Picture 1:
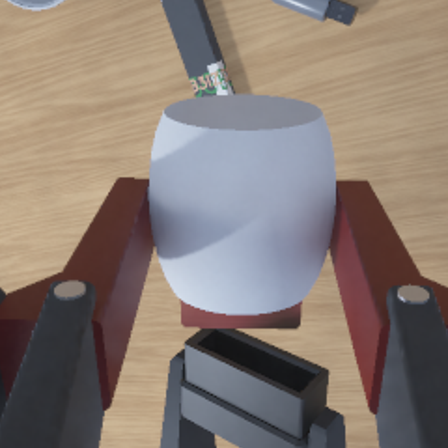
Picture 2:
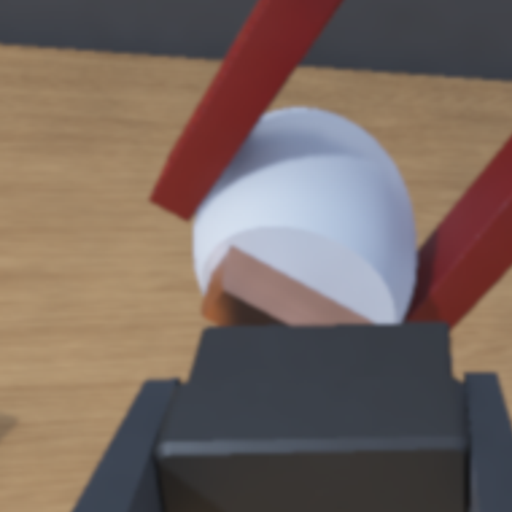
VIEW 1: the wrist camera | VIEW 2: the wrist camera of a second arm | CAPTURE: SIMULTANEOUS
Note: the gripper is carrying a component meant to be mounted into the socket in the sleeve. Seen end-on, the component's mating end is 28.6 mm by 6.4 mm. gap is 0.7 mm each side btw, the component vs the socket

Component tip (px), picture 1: (240, 321)
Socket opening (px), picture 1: (254, 356)
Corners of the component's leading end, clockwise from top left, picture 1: (186, 313), (295, 314), (297, 329), (184, 327)
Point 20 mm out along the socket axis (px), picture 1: (256, 286)
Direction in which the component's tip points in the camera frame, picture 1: [0.00, 0.88, 0.47]
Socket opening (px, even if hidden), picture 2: (327, 360)
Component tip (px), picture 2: (292, 344)
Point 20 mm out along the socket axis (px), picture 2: (336, 276)
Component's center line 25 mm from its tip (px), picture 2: (306, 249)
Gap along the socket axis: 6 mm
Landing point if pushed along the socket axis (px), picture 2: (287, 374)
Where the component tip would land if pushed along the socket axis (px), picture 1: (240, 342)
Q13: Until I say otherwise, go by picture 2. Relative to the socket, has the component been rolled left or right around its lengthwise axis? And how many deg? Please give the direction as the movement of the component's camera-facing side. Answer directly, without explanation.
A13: 35° right
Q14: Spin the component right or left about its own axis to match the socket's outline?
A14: Left
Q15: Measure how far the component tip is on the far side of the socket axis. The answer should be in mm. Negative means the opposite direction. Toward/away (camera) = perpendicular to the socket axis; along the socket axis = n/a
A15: +3
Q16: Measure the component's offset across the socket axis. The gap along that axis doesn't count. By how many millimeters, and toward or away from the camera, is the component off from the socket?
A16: 3 mm away from the camera.
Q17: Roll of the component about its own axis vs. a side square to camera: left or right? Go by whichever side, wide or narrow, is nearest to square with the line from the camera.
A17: Right
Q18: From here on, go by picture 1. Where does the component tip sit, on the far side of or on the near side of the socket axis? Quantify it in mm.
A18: 5 mm to the far side
